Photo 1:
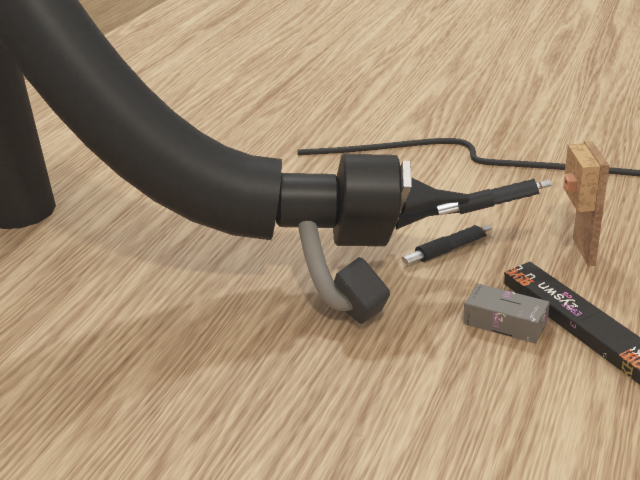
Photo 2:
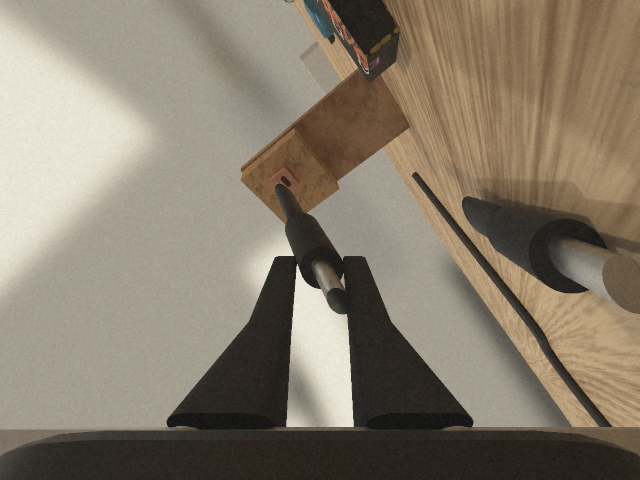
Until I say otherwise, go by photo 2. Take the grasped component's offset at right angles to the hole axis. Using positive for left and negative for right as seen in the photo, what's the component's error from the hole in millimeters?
+1 mm

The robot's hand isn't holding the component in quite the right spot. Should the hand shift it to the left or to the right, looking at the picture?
It should shift it to the right.

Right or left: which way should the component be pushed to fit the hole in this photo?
It should be pushed to the right.

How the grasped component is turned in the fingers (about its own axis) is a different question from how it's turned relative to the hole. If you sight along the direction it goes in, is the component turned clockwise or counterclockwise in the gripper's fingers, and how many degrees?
Counterclockwise, 28.9 degrees

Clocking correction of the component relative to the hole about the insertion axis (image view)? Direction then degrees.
CCW 9.8 deg

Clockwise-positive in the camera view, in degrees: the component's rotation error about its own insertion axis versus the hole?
9.8°

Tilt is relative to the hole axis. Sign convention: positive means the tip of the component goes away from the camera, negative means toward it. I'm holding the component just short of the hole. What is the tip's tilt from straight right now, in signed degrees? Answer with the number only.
7.5

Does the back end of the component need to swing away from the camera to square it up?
Yes

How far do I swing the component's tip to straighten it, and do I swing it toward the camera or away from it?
7.5°, toward the camera

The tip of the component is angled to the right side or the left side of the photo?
It is angled to the left side.

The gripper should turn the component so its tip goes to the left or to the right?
So the tip goes to the right.

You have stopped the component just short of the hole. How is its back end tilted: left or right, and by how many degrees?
Right, 9.4°
